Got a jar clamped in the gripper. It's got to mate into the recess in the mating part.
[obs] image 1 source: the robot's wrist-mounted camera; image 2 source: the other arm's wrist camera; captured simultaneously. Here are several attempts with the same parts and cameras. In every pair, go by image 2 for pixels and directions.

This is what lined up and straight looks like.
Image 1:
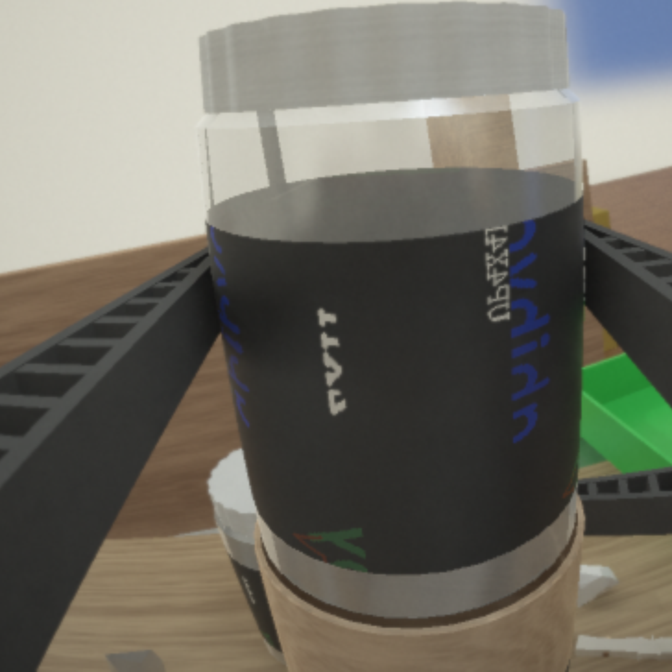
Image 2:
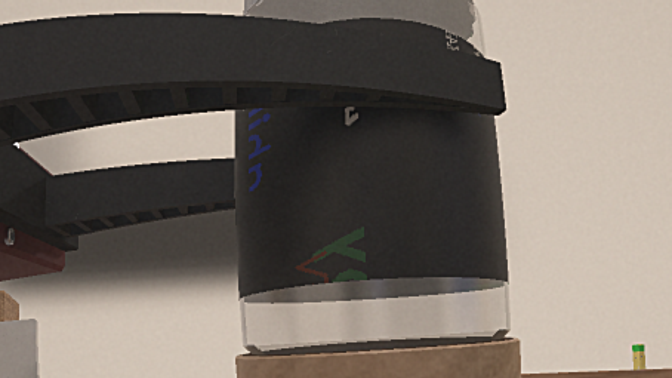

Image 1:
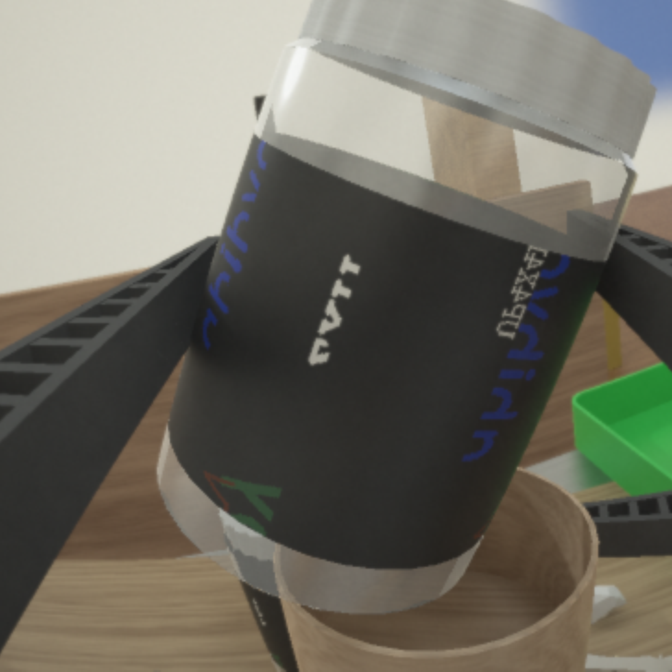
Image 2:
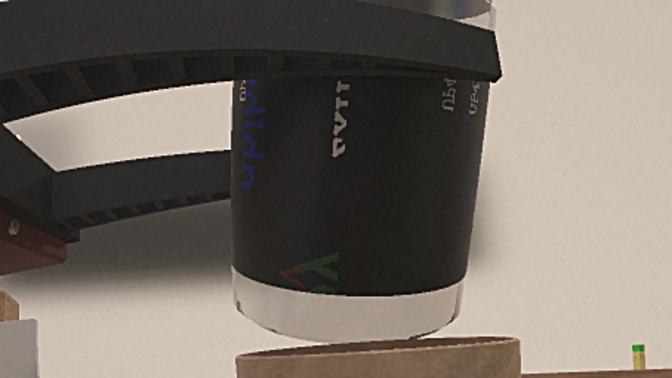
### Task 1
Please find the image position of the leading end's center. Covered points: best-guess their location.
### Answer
(347, 300)
